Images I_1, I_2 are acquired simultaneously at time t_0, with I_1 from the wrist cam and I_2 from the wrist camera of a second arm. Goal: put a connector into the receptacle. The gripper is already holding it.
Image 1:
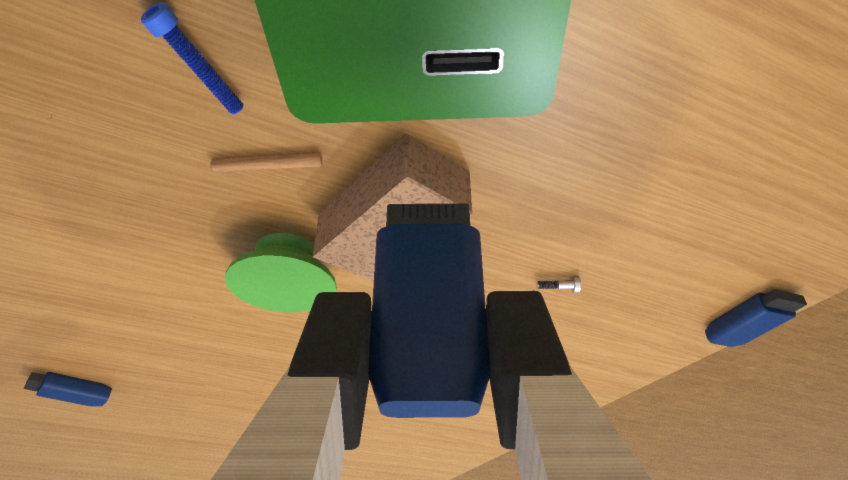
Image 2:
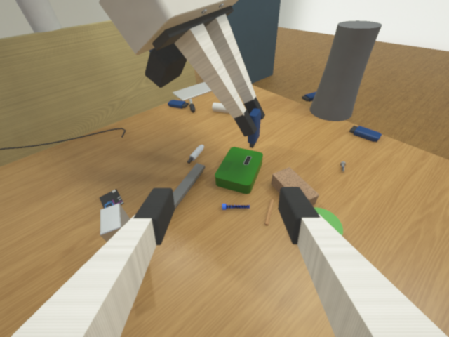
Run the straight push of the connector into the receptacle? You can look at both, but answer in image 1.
Not yet. Shift the connector 9 mm to the right and 9 mm toward the viewer. Then push it straight in.
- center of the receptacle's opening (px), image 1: [462, 62]
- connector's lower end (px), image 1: [428, 210]
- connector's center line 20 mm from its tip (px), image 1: [428, 288]
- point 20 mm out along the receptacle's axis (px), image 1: [466, 117]
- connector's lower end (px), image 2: [253, 143]
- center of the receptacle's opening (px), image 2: [247, 160]
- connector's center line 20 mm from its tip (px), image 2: [254, 130]
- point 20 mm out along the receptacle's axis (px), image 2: [247, 149]
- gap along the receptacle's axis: 39 mm
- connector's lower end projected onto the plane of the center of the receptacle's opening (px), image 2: [252, 165]
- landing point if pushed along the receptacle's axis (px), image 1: [427, 94]
